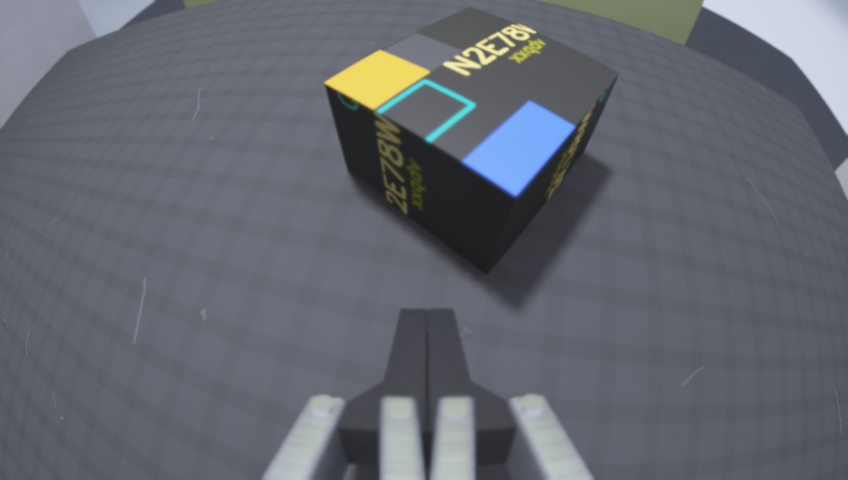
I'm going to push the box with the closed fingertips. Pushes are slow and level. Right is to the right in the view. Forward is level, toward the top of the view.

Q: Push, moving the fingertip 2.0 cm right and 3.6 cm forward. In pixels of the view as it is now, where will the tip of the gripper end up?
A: (486, 222)

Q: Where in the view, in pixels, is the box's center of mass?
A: (480, 118)

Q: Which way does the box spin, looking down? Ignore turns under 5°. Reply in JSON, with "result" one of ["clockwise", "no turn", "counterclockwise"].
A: {"result": "counterclockwise"}
